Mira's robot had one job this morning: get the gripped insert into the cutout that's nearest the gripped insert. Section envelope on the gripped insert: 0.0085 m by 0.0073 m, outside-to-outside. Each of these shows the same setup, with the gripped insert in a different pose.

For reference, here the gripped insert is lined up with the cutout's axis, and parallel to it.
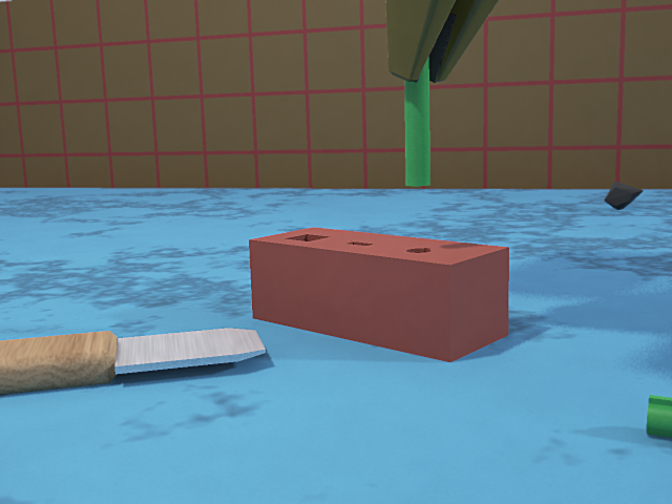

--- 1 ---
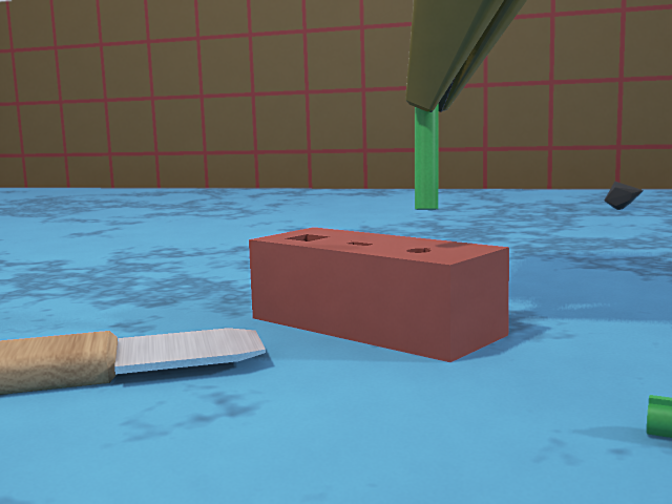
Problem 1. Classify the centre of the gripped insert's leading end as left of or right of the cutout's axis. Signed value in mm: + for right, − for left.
3
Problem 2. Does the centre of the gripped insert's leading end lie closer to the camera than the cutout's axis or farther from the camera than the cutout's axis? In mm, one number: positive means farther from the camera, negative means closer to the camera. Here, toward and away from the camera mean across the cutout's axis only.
4
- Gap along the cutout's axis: 12 mm

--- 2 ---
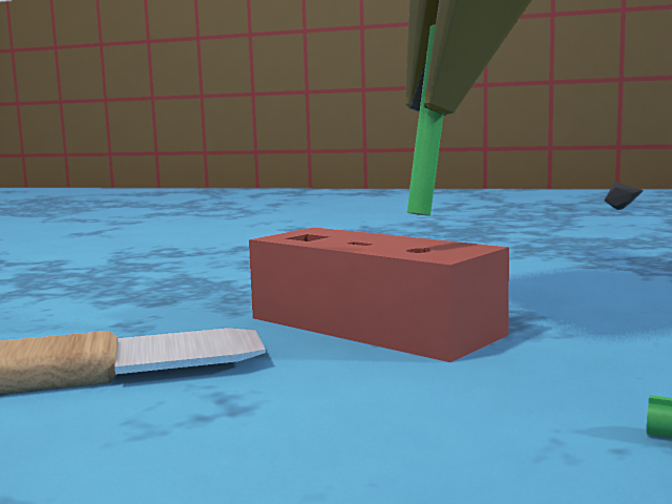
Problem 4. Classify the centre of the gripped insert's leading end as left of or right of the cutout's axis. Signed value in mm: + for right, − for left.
0
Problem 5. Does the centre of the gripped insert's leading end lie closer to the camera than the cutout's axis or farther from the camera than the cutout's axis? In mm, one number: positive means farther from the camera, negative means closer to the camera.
0
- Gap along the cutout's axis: 11 mm

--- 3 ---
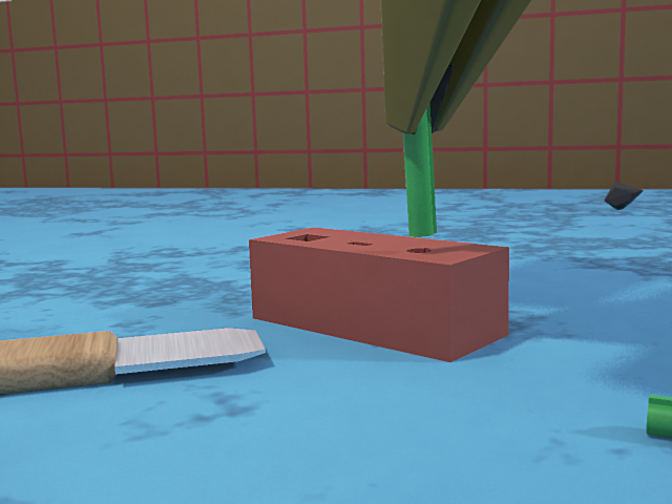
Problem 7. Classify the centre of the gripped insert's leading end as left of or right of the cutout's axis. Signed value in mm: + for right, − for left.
1
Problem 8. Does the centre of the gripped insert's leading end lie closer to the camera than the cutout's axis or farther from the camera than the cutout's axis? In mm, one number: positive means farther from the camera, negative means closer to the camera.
-4
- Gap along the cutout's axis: 6 mm
